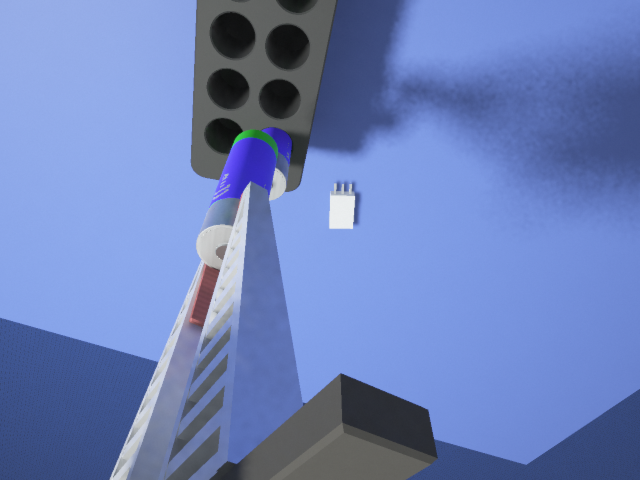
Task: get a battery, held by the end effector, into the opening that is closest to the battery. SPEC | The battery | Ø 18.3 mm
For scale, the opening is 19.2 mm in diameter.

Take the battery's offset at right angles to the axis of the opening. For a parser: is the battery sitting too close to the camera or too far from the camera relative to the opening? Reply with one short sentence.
It is too far from the camera.
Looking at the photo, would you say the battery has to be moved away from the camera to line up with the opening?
No
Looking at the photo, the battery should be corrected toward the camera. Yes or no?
Yes
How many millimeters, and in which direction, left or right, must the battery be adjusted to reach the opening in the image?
5.4 mm, right
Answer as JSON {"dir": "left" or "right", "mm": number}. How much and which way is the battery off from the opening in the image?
{"dir": "left", "mm": 5.4}
